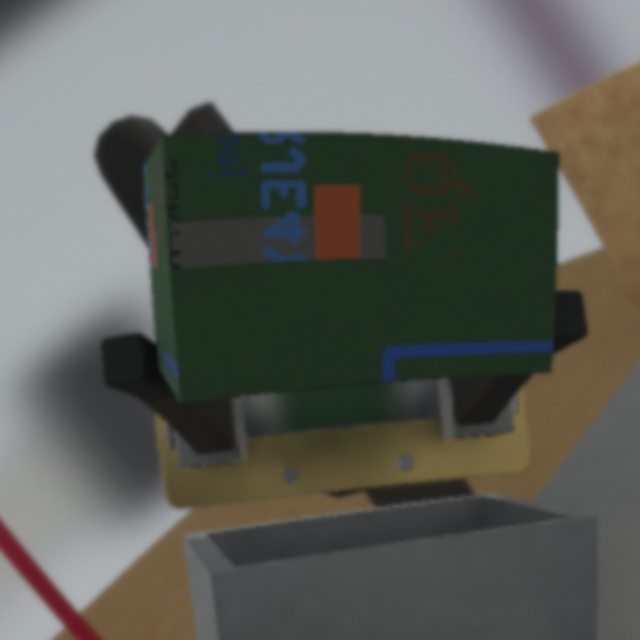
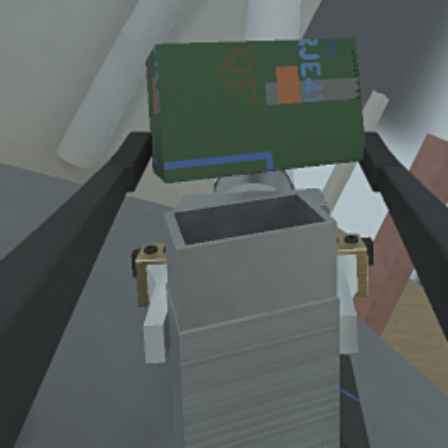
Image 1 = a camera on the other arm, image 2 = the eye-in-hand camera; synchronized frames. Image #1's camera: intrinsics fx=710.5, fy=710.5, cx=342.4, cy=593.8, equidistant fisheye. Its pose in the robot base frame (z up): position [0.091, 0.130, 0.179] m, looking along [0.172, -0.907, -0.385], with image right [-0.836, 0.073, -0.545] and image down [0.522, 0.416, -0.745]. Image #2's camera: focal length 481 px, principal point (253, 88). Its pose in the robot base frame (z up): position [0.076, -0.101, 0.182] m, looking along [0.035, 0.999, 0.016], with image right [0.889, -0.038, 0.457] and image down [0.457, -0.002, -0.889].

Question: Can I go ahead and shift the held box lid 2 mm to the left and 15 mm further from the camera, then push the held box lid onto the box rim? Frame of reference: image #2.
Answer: Not yet. Tilt the held box lid's tail end 3 deg to the right and 13 deg nearer to the camera, pivoting on its leading end. Then make that move, and slide it straight on.
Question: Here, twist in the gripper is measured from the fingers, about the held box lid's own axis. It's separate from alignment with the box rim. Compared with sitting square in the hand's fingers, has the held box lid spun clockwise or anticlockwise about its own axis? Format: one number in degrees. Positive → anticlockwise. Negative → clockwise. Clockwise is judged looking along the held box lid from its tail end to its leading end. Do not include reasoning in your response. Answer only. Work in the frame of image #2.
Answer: +17
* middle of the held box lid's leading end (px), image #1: (345, 365)
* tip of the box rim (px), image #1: (383, 524)
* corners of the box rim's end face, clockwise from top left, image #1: (183, 535), (494, 493), (598, 516), (210, 574)
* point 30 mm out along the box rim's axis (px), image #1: (365, 284)
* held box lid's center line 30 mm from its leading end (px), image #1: (341, 157)
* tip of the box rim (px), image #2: (247, 216)
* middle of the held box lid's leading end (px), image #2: (254, 167)
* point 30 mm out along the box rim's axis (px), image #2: (244, 120)
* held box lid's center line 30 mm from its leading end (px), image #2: (246, 55)
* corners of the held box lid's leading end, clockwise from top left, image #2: (152, 173), (319, 154), (367, 160), (165, 184)
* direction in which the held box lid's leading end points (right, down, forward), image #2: [0.08, 0.99, -0.06]
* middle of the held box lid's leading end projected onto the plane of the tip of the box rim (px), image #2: (256, 240)
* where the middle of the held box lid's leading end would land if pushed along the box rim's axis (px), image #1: (357, 507)
